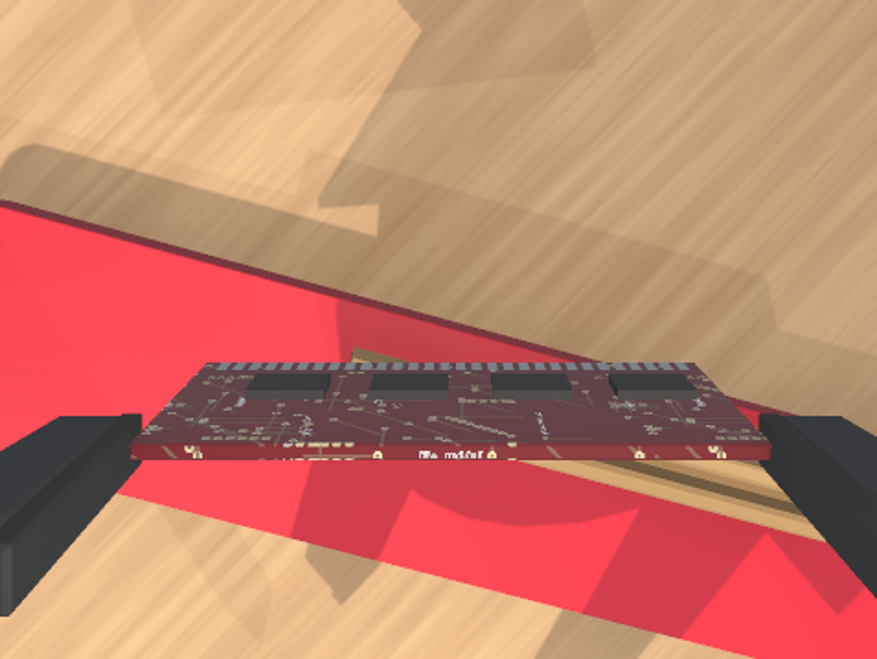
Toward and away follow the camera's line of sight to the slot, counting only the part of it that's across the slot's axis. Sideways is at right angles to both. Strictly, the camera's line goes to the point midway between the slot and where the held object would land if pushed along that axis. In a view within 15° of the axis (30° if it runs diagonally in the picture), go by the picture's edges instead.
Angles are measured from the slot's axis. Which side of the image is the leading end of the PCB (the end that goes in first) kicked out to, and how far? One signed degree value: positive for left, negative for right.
-2.9°

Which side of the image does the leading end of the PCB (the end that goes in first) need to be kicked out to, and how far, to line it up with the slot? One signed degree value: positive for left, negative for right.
2.9°

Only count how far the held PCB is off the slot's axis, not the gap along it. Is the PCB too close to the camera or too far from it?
Too close

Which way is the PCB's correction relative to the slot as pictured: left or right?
Right

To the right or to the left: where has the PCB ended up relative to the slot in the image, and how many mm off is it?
To the left, 12.7 mm

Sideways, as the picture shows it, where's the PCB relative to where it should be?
Too far left

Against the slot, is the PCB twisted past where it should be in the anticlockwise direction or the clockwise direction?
anticlockwise

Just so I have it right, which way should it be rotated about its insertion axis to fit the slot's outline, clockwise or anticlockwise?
Clockwise

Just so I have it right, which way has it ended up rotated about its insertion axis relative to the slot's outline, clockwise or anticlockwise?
Anticlockwise
